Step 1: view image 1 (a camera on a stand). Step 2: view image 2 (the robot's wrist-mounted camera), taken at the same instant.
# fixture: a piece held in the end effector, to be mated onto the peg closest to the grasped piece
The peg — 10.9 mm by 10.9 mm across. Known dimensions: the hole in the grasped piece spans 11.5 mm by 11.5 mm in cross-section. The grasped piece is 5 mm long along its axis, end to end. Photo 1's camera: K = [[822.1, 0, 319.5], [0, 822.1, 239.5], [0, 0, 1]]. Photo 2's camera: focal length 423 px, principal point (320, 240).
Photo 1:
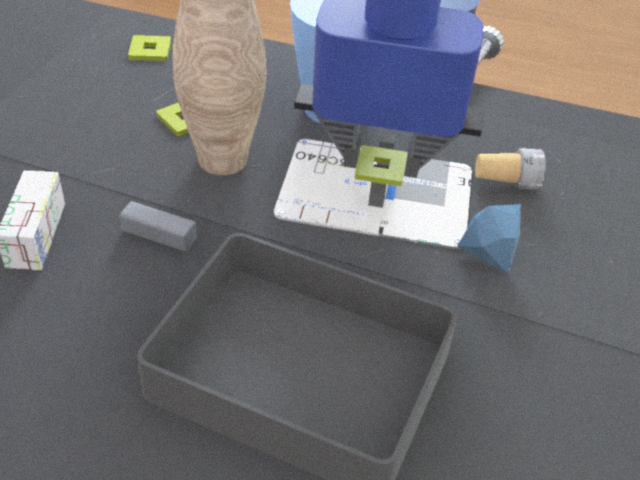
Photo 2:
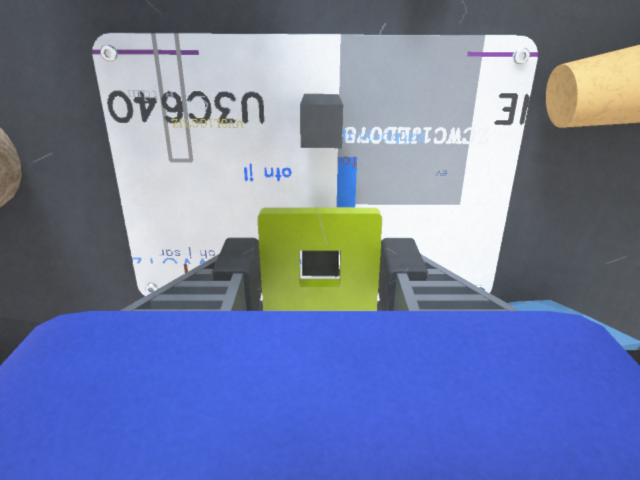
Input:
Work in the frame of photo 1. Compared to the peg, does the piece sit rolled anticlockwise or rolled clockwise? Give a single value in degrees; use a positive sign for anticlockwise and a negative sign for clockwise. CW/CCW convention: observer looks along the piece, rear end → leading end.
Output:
+0.3

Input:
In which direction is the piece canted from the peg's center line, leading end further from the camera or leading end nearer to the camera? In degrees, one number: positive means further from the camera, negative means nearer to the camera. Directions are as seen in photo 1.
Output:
0.0

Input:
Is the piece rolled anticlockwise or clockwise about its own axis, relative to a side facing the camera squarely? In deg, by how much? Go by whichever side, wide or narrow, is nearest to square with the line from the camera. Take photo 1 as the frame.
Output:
Clockwise, 2.4°
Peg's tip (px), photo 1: (380, 169)
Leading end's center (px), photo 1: (380, 168)
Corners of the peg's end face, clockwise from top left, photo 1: (374, 164), (389, 166), (387, 176), (372, 173)
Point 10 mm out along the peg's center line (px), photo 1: (382, 158)
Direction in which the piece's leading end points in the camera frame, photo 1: [-0.05, 0.72, 0.69]
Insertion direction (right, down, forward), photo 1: [-0.05, 0.72, 0.69]
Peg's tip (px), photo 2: (320, 259)
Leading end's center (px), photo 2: (319, 261)
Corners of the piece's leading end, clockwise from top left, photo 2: (259, 207), (380, 207), (374, 309), (265, 309)
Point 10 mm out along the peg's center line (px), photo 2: (320, 276)
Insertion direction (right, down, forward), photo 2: [0.00, -0.41, 0.91]
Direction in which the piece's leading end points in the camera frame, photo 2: [0.00, -0.41, 0.91]
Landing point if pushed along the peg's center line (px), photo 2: (319, 259)
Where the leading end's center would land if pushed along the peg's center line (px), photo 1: (380, 169)
